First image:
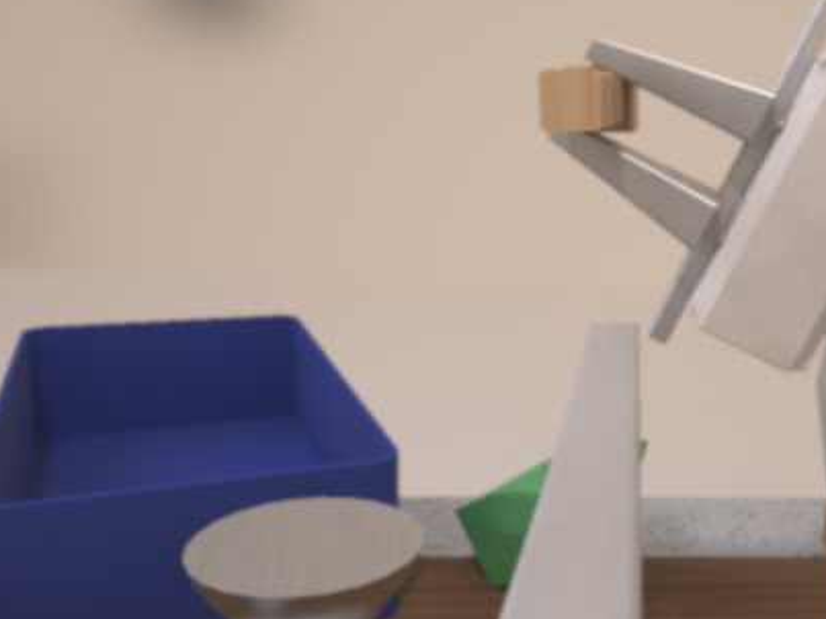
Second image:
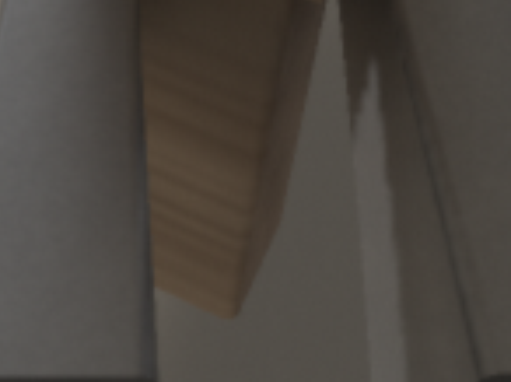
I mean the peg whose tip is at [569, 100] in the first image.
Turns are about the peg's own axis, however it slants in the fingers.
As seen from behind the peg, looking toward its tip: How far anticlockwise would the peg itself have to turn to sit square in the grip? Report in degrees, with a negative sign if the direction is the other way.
27.3
